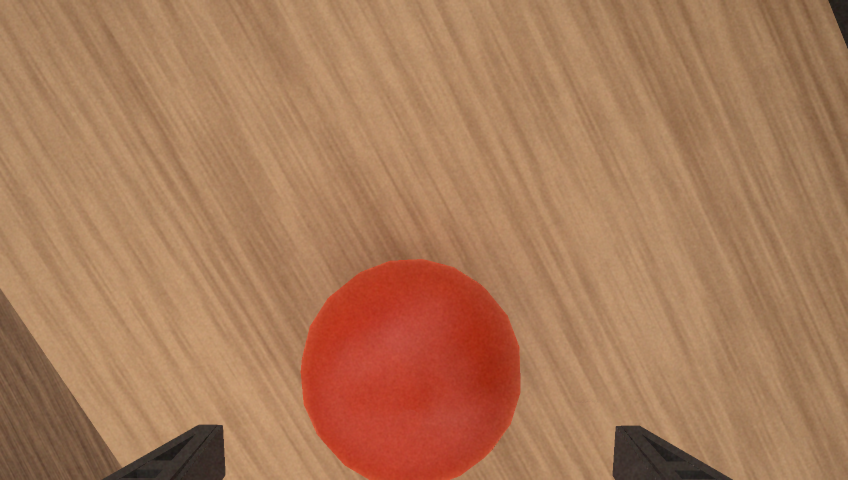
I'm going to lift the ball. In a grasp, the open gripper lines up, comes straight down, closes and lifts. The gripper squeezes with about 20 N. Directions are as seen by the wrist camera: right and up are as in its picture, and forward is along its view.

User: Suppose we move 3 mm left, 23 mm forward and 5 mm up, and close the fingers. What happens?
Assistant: It slips out of the fingers as they lift.
